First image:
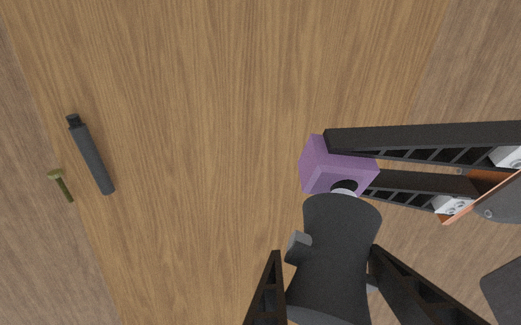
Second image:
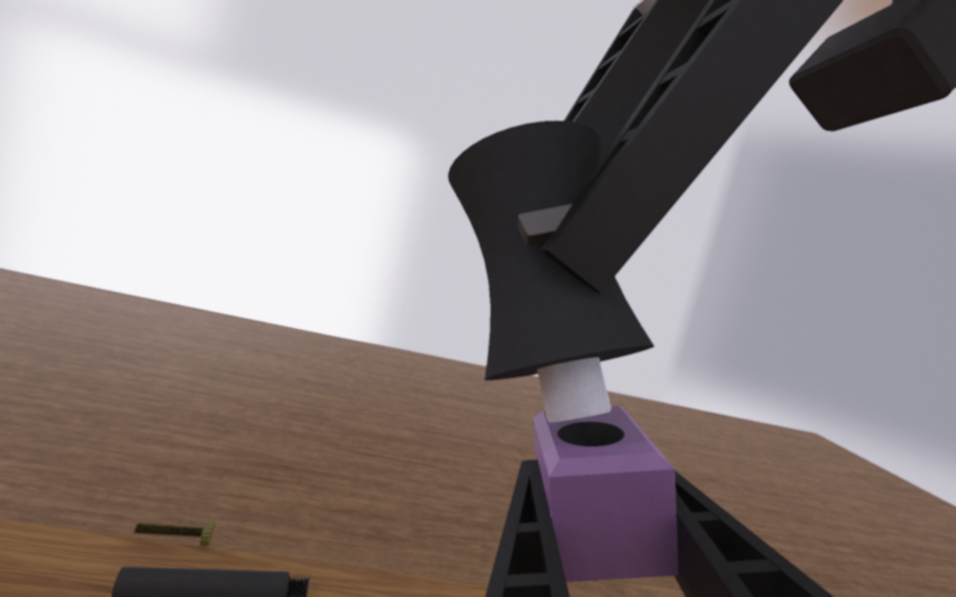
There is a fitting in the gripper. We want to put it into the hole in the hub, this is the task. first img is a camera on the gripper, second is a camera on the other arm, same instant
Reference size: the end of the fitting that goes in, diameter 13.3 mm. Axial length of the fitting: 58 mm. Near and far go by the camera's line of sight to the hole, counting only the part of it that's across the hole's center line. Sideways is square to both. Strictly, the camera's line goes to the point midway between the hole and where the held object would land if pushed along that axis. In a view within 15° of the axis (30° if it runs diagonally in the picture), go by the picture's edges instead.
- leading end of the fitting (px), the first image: x=343, y=195
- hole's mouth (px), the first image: x=344, y=187
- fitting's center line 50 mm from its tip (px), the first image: x=326, y=302
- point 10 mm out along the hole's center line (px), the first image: x=348, y=205
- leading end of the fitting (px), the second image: x=579, y=416
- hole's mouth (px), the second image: x=590, y=433
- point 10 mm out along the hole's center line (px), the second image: x=588, y=386
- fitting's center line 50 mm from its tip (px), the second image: x=530, y=196
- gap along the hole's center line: 3.6 mm
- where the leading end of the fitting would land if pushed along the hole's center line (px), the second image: x=580, y=433
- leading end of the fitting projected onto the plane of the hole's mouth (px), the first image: x=341, y=190
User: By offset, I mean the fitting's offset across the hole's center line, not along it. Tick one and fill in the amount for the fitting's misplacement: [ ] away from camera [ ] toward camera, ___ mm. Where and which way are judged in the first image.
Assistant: Away from camera, 1.5 mm
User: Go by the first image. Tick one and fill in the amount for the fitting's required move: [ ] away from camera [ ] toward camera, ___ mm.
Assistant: Toward camera, 1.5 mm
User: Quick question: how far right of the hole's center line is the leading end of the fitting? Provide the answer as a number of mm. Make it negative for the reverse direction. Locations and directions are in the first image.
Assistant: -1.4
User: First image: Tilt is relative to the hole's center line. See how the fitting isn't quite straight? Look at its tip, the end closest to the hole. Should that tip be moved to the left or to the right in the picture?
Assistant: Left
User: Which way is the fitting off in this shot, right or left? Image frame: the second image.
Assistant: It's off to the left.
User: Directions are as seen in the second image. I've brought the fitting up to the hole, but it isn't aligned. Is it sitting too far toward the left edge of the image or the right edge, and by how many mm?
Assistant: The left edge, 2.1 mm
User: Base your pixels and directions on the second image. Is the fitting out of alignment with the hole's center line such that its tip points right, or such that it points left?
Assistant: right
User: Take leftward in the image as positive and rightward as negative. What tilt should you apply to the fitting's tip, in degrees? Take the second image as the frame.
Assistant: 9.7°
